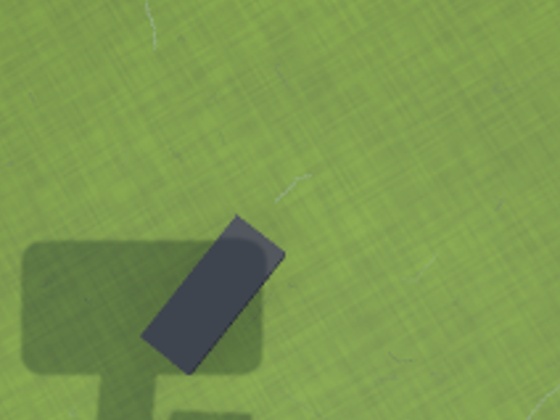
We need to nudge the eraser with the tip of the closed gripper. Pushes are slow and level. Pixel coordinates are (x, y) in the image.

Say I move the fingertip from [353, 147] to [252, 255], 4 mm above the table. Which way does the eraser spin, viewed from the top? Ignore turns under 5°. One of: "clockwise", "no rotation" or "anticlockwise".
no rotation
